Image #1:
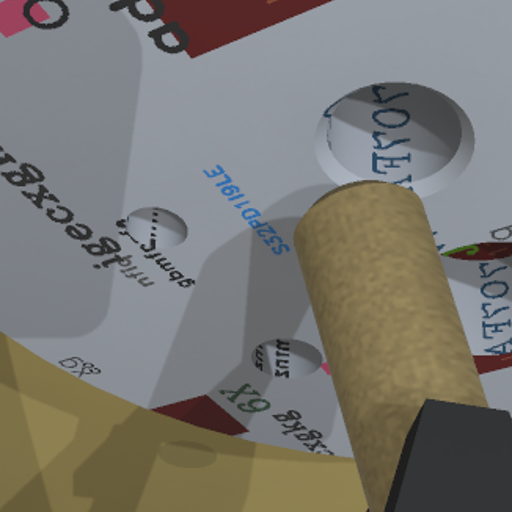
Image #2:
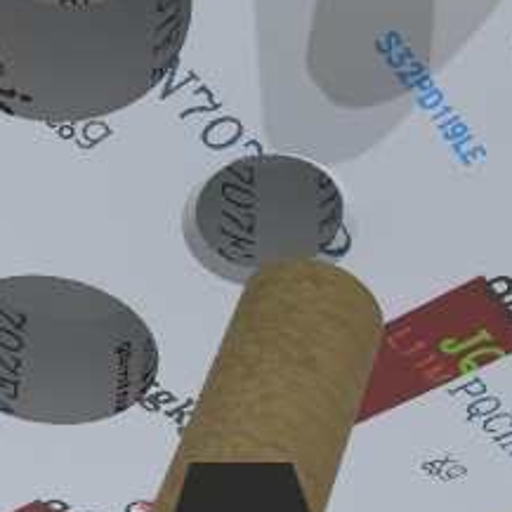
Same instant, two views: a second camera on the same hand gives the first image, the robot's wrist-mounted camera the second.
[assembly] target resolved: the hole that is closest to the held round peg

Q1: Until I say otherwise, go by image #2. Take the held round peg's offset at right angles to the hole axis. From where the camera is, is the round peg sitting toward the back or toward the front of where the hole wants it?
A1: back

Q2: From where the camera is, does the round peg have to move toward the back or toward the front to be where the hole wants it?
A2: front

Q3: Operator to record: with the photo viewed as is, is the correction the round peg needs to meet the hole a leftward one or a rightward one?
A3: Leftward

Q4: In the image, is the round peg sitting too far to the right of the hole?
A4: Yes

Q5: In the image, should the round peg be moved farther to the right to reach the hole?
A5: No

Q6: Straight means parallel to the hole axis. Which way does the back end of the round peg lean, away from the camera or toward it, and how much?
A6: Toward the camera, 4 degrees.

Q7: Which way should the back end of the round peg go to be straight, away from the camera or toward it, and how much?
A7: Away from the camera, 4 degrees.

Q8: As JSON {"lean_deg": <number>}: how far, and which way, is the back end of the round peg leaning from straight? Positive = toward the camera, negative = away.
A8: {"lean_deg": 4}

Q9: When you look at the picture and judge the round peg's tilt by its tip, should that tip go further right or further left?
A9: The tip should go further left.

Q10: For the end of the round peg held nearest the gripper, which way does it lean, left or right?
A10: left
